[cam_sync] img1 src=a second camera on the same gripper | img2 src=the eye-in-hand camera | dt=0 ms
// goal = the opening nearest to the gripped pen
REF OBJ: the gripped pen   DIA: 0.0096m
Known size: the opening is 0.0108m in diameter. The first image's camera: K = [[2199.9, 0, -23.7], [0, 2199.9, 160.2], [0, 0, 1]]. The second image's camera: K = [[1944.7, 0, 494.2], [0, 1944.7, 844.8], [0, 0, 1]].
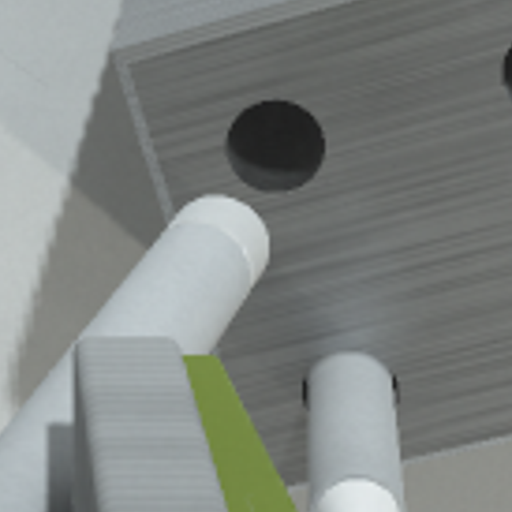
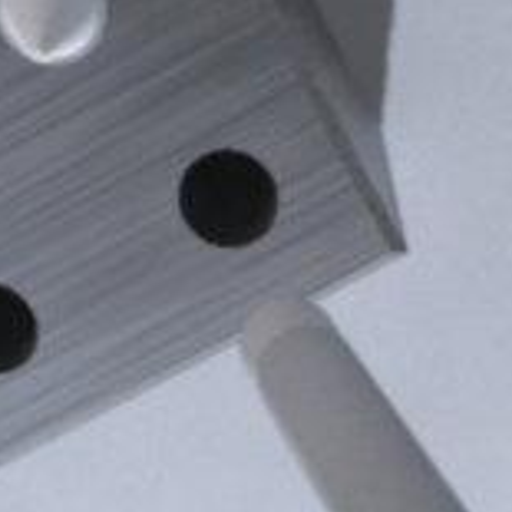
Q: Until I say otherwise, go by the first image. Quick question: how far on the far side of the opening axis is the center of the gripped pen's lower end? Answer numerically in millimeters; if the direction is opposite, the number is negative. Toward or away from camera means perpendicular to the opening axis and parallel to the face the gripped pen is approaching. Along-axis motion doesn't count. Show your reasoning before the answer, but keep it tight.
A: The first image: leading end at (221, 240), opening at (275, 146)
The second image: leading end at (286, 343), opening at (228, 199)
Let g be the gap along the axis, d the offset away from the first image's camera, and s the offset to the right in the first image
s ≈ -4.9 mm
In the first image it looks 9.0 mm out along the axis: 0.32 g + 0.95 d + 0.03 s = 9.0
In the second image it looks 12.8 mm out along the axis: 0.33 g - 0.93 d + 0.17 s = 12.8
Solving: g = 35.1 mm, d = -2.2 mm
So: -2.2

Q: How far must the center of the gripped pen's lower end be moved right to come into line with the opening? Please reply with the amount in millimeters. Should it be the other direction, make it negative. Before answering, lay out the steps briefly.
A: Leading end at (221, 240), opening at (275, 146)
Gap along the axis ≈ 35.4 mm
Pushed straight in, it lands at (231, 125)
Its miss has a component of 44.6 px left
Scale that way ≈ 9.2 px/mm
Offset = 44.6 / 9.2 = 4.8 mm
So: 4.8

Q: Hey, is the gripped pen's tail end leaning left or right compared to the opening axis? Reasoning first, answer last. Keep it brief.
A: Leading end at (221, 240)
50 mm back along its center line: (60, 462)
If it were straight, that would be at (201, 485)
The difference has a component of 142.1 px left
At about 13.6 px/mm, that's 142.1 / 13.6 = 10.4 mm
Its tail end leans asin(10.4 / 50) = 12° that way, so its leading end points right
So: left

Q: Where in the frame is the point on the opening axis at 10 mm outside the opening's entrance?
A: (274, 176)

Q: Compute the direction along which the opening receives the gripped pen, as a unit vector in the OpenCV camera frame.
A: [0.13, -0.32, 0.94]

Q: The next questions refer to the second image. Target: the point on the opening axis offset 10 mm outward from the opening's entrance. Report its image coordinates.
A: (229, 232)

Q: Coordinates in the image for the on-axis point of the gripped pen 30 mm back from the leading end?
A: (372, 477)

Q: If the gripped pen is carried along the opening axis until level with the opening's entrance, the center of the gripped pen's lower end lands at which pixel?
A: (276, 212)
